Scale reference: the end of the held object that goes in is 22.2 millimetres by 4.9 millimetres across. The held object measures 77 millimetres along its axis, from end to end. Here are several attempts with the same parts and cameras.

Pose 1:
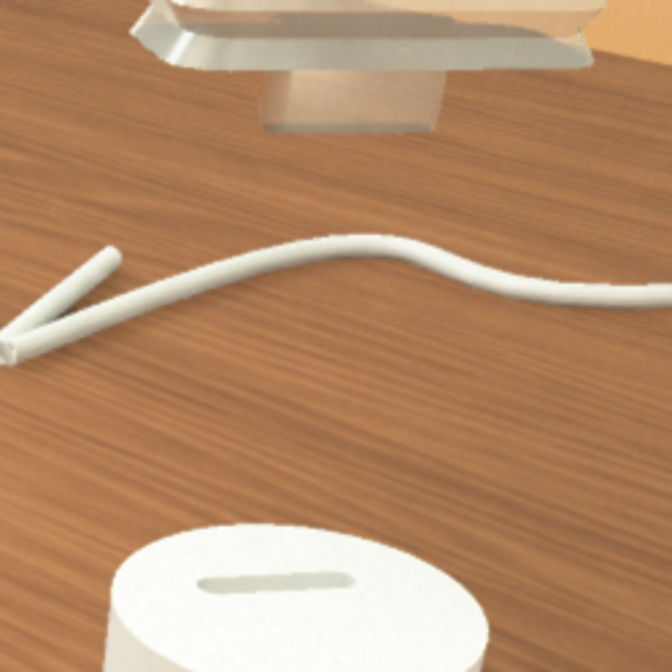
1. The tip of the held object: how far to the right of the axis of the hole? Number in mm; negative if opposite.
0
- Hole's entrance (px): (276, 582)

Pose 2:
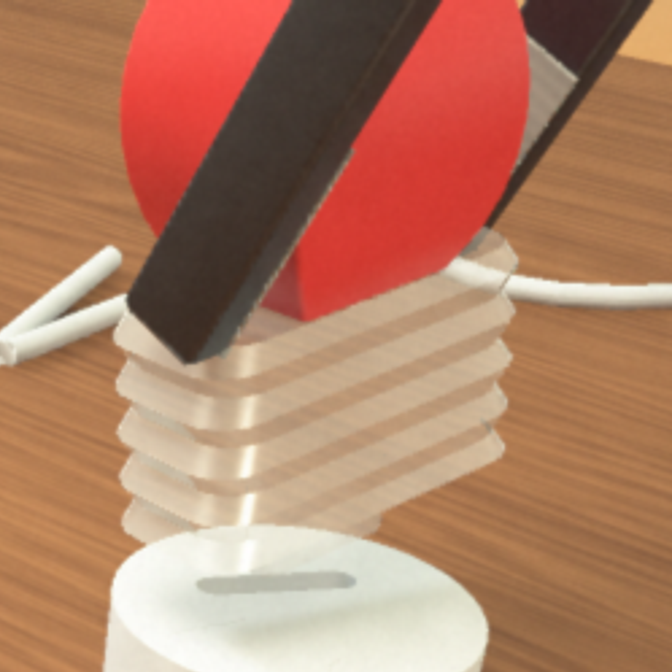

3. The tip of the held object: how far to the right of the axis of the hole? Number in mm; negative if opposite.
4

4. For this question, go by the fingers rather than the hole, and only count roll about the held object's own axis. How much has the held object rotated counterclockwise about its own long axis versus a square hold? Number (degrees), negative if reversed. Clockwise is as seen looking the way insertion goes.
-13
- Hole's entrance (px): (276, 582)

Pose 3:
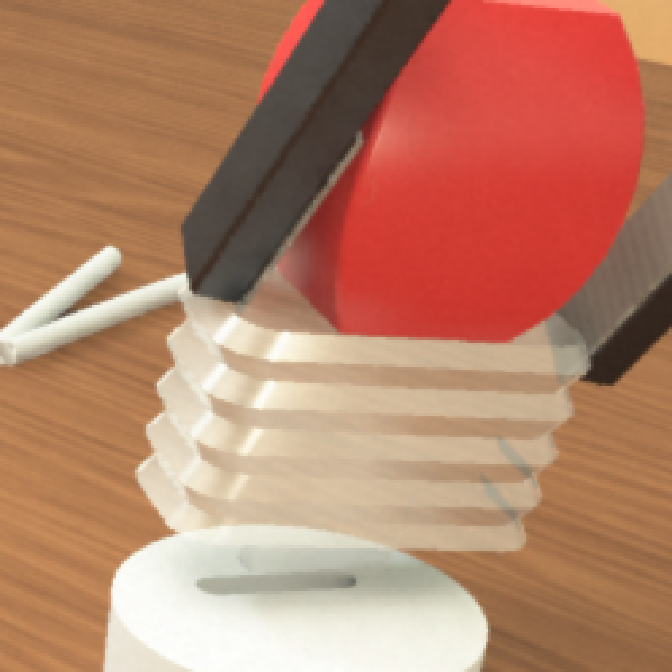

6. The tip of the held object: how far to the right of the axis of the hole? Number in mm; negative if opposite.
4

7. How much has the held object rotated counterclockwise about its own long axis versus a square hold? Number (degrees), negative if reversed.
3
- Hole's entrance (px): (276, 582)

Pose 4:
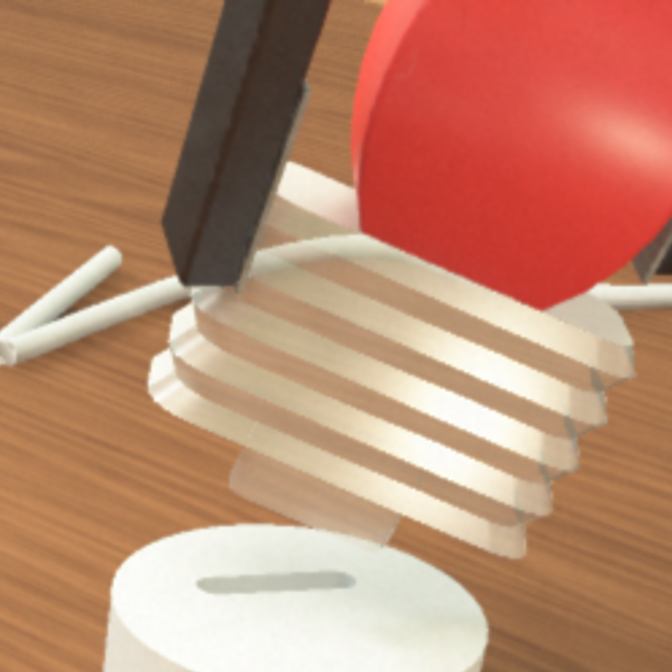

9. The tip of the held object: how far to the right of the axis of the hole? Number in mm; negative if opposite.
2

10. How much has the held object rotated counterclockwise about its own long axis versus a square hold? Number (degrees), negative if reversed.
-21
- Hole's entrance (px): (276, 582)

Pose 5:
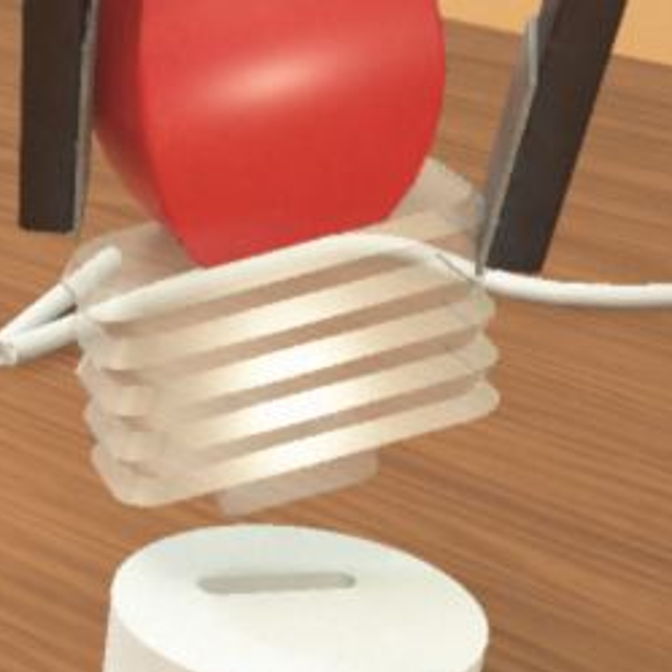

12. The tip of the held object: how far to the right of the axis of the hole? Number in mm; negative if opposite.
1

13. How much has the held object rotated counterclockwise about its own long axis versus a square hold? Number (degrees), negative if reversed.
20
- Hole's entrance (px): (276, 582)

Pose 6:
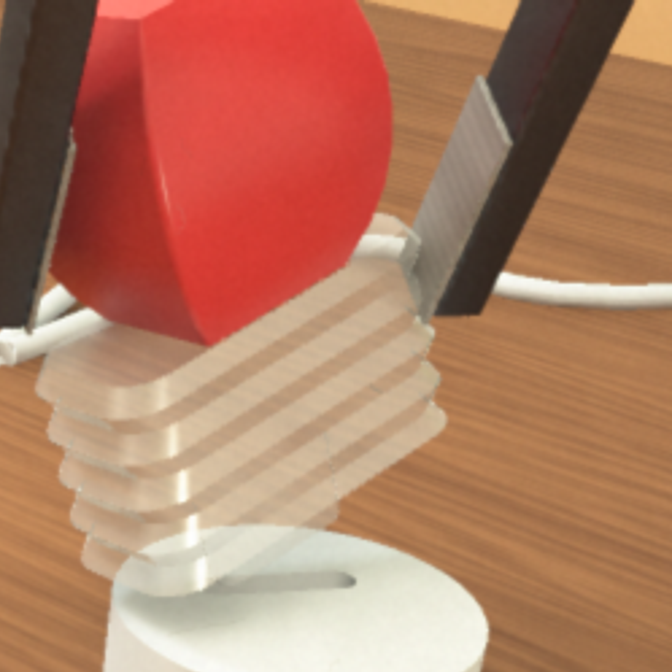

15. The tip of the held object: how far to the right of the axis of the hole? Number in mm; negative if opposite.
-1

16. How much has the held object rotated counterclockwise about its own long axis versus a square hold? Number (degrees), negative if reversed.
24
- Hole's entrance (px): (276, 582)

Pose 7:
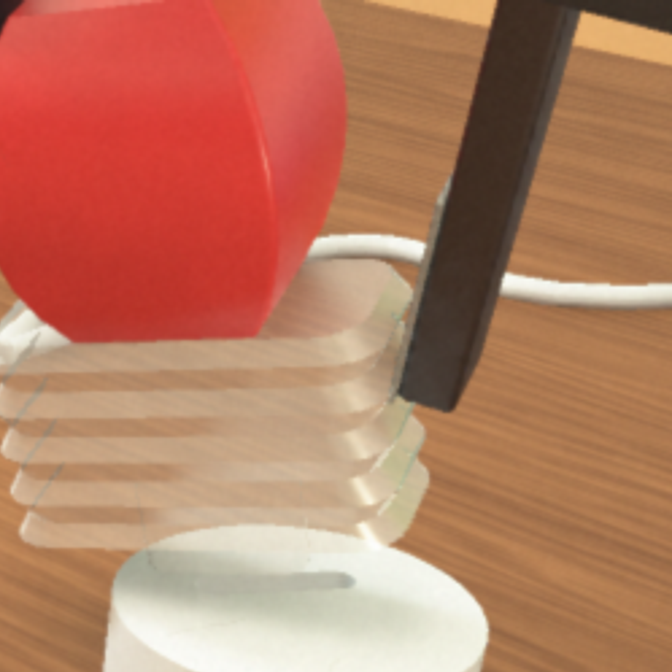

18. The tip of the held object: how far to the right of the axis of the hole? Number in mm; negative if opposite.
-7

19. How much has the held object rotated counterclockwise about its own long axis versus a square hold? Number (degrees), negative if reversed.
3
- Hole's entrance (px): (276, 582)

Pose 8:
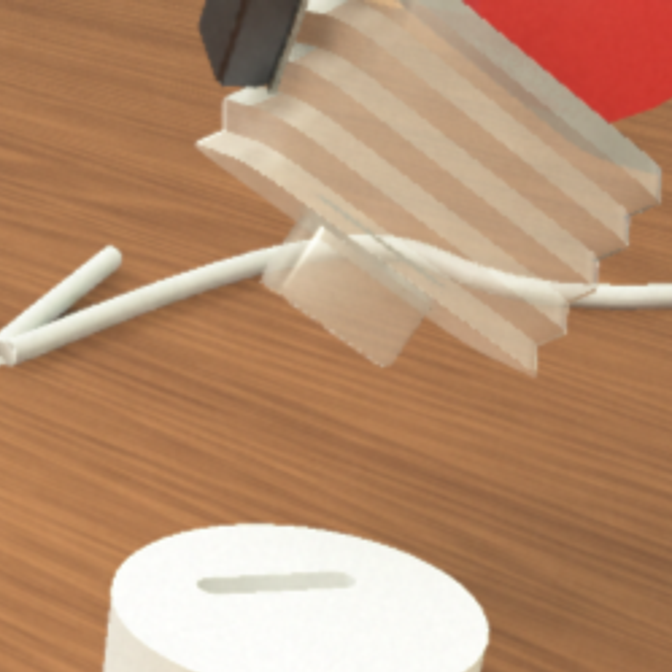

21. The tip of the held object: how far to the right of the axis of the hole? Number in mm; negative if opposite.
1

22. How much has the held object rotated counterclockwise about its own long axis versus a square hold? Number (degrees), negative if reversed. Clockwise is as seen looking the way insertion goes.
2
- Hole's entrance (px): (276, 582)
